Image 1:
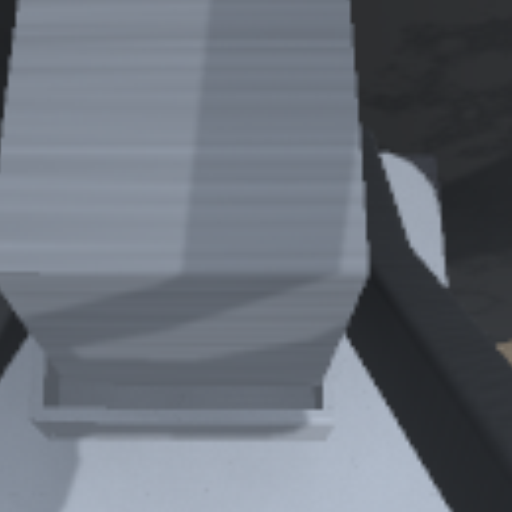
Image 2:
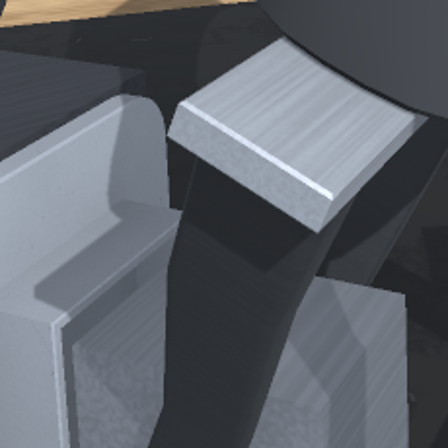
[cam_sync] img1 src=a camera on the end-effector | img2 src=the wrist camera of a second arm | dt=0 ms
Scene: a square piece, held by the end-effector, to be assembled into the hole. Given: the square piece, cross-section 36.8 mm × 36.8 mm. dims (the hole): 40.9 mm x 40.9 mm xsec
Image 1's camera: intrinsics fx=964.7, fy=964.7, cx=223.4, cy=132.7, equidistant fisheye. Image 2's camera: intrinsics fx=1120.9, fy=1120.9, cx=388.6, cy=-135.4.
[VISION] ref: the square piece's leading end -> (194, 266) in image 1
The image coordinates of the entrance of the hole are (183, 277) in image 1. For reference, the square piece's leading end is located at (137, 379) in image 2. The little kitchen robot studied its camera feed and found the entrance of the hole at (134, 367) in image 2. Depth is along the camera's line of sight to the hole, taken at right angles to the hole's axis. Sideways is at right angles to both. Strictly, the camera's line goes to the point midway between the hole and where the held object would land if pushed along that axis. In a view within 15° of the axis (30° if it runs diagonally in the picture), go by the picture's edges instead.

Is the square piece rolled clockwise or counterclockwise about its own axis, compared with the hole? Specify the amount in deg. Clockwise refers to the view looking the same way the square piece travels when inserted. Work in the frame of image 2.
0.0°
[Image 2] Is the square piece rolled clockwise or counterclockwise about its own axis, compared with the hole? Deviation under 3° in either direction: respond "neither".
neither
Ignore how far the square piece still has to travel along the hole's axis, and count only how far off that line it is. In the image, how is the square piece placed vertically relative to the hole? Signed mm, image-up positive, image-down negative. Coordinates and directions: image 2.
-1.9 mm
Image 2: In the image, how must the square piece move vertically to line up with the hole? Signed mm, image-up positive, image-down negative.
+1.9 mm
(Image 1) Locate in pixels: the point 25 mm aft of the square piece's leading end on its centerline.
(188, 200)
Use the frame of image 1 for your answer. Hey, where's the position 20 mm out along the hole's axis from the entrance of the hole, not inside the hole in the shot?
(178, 228)
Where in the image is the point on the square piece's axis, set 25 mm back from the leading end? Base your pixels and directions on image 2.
(248, 407)
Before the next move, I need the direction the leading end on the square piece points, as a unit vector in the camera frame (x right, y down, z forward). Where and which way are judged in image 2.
[-0.92, -0.04, 0.38]
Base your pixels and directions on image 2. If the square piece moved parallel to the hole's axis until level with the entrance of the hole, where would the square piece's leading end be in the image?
(129, 376)
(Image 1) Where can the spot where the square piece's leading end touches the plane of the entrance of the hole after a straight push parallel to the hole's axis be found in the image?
(195, 270)
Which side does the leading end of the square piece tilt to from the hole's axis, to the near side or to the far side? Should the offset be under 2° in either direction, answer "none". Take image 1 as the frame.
none
